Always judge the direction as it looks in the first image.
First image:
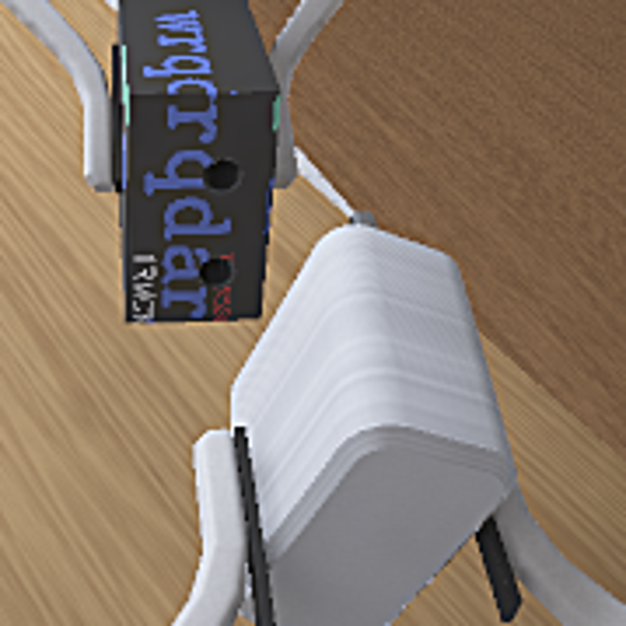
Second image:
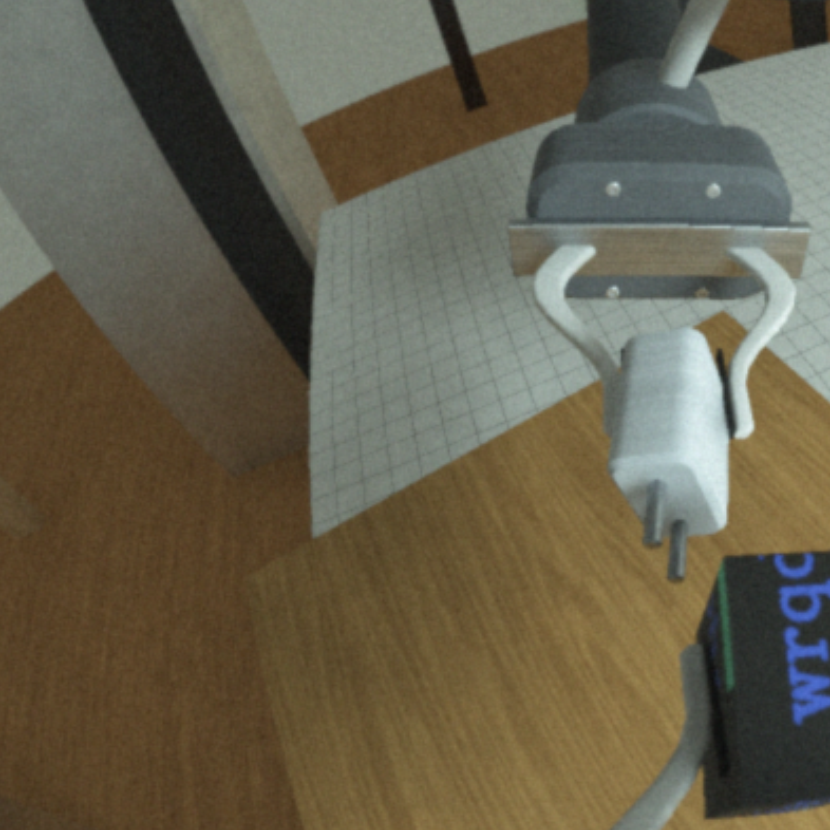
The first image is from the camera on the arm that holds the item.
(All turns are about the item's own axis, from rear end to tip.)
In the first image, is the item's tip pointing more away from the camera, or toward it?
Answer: away
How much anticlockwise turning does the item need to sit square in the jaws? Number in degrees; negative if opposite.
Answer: +21
